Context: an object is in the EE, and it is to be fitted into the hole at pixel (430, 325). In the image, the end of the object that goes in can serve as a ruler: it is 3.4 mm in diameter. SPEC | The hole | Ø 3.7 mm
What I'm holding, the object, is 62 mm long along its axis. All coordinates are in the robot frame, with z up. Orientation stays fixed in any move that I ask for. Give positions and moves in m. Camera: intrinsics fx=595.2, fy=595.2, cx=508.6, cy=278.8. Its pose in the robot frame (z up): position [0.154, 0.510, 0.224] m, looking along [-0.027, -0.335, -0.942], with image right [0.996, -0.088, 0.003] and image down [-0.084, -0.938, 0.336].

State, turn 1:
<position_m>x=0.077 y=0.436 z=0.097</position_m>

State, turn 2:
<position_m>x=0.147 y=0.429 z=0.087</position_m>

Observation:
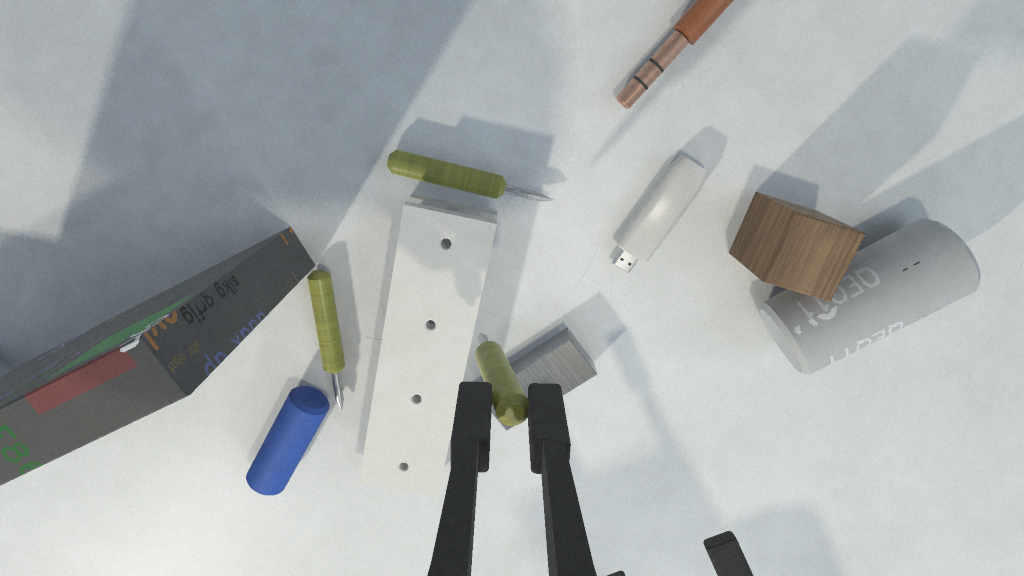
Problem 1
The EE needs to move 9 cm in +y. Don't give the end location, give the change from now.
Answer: x=0.000 y=0.090 z=0.000
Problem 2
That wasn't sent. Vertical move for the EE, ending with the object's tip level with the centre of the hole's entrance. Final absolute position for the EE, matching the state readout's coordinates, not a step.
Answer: x=0.147 y=0.429 z=0.071
